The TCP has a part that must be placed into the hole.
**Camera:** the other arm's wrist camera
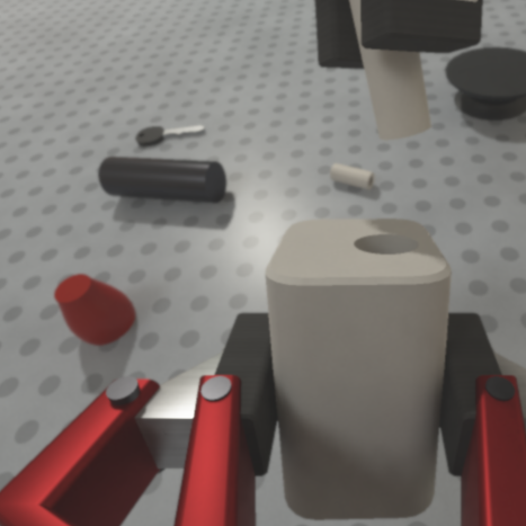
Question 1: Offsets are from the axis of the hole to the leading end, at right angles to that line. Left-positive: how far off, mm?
-3.1 mm

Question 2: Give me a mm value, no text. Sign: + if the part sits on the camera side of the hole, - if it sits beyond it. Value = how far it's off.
-6.5

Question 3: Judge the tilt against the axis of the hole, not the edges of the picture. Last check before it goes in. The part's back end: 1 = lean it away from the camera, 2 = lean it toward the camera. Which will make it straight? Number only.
1

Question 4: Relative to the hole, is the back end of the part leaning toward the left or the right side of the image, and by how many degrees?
Toward the left side, 13 degrees

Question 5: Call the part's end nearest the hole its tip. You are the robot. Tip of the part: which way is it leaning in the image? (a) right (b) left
a

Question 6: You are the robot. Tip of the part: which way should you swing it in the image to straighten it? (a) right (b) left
b
